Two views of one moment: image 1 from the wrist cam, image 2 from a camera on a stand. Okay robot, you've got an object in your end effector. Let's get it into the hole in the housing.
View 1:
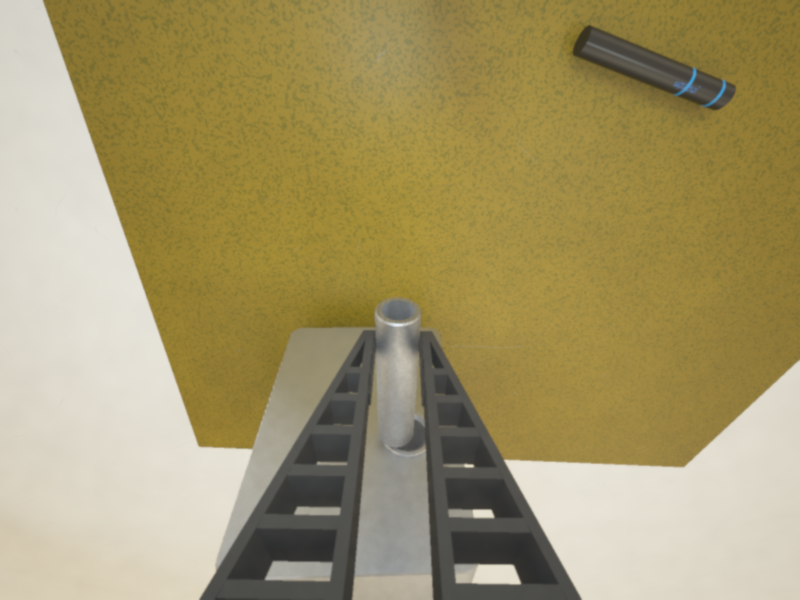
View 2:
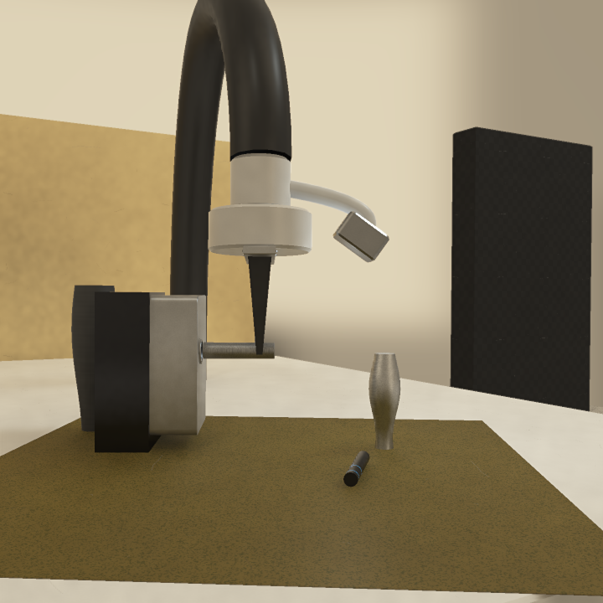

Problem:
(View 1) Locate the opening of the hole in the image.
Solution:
x=407, y=431
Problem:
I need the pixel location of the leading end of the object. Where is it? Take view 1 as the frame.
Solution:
x=395, y=431
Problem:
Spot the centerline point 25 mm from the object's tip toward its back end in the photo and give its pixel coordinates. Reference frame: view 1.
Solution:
x=396, y=386
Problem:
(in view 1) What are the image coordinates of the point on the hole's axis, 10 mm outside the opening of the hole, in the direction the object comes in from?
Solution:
x=408, y=414
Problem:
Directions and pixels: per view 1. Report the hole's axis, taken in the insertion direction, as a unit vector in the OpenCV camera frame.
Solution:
[-0.02, 0.81, 0.58]
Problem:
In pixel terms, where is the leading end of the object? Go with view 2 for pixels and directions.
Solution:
x=203, y=350
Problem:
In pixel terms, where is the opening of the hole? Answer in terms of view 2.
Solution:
x=202, y=351
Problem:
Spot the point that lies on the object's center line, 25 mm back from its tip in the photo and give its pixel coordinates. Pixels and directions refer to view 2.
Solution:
x=234, y=350
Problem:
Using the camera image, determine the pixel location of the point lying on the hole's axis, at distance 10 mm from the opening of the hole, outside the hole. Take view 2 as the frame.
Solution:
x=214, y=351
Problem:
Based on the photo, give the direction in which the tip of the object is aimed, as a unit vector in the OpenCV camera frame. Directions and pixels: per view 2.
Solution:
[-1.00, -0.01, -0.05]
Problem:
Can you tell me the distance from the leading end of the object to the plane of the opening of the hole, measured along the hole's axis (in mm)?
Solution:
0.7
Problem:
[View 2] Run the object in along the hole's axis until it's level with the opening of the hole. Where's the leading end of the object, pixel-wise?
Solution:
x=202, y=350
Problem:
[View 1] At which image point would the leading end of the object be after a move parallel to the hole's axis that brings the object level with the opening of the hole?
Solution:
x=395, y=432
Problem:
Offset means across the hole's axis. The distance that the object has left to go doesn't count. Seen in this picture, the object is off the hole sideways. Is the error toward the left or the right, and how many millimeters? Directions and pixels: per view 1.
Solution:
Toward the left, 4.4 mm
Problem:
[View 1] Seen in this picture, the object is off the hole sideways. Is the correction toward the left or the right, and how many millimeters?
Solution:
Toward the right, 4.4 mm
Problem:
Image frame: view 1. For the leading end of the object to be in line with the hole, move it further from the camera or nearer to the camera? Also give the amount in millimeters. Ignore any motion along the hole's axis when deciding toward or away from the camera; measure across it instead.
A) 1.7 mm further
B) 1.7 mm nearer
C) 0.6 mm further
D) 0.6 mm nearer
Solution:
C
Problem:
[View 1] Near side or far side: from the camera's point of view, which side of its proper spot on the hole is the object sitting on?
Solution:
Near side
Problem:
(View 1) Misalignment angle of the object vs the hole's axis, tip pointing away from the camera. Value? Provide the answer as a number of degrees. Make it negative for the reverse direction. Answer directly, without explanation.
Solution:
0
